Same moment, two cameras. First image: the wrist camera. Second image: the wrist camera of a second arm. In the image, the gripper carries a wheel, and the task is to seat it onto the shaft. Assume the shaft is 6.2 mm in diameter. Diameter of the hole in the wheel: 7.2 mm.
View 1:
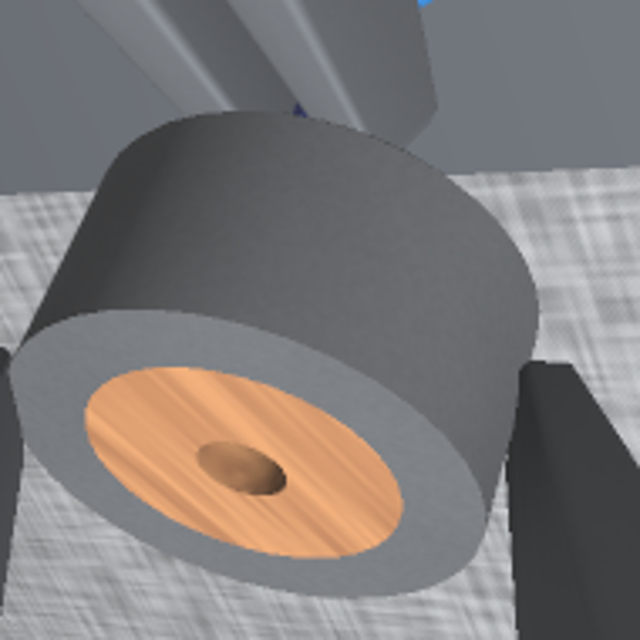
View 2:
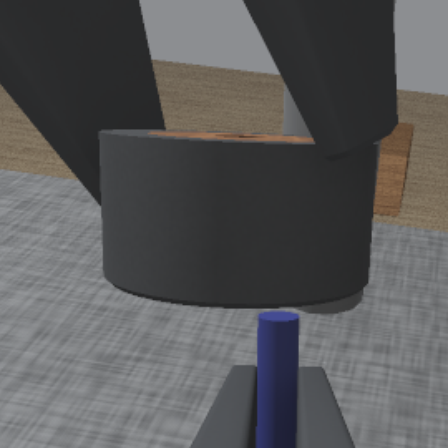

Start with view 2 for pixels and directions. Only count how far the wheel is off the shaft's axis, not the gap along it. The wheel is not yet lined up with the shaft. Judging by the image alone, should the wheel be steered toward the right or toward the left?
Toward the right
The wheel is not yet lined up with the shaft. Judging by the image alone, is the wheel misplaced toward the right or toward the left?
Toward the left
